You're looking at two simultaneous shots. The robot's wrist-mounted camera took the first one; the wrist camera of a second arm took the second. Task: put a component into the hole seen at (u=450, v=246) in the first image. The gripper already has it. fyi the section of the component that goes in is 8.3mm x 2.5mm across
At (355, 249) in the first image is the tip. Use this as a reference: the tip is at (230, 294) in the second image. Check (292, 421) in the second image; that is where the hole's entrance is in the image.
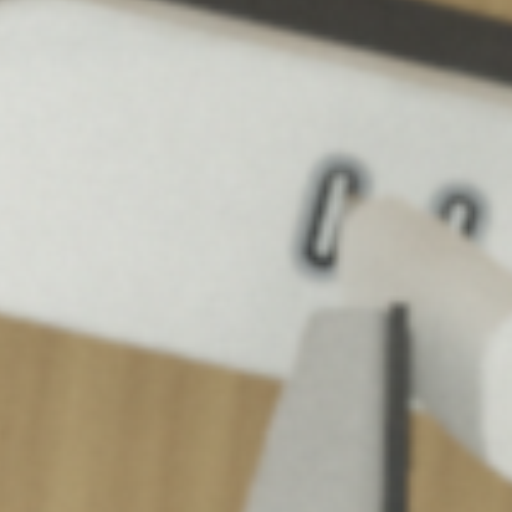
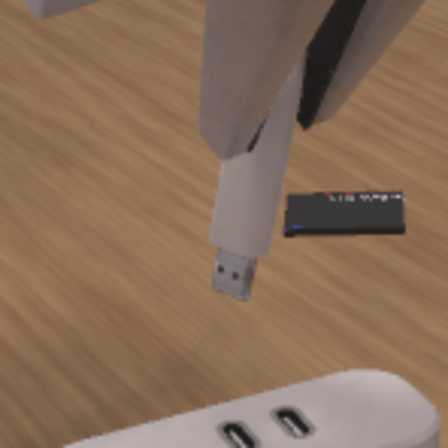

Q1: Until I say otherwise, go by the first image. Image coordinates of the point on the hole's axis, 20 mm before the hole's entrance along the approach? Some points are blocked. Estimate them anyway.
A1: (452, 325)

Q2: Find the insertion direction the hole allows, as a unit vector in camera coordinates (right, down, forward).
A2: [-0.04, -0.19, 0.98]

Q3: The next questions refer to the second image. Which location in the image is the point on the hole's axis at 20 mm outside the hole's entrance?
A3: (291, 310)

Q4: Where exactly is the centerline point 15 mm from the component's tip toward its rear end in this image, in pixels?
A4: (248, 196)

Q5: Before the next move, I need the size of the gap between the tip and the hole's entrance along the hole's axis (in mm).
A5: 22.8

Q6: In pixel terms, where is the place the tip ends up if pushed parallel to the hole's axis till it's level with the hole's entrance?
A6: (235, 421)

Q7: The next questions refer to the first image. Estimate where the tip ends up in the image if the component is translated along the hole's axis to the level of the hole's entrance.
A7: (363, 167)

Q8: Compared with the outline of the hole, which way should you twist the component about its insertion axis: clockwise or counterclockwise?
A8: Twist it clockwise.

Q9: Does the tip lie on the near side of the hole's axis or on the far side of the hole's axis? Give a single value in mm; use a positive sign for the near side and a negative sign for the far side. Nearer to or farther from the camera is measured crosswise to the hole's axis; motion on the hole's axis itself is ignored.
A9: 6.5

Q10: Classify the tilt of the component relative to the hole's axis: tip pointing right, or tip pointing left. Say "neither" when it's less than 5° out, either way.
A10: Left

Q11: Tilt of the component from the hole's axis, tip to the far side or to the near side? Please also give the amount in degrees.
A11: 3.0° to the far side

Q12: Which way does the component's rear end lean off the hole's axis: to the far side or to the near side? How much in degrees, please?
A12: 3.0° to the near side

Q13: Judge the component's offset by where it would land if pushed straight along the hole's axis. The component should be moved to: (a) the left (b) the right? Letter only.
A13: b
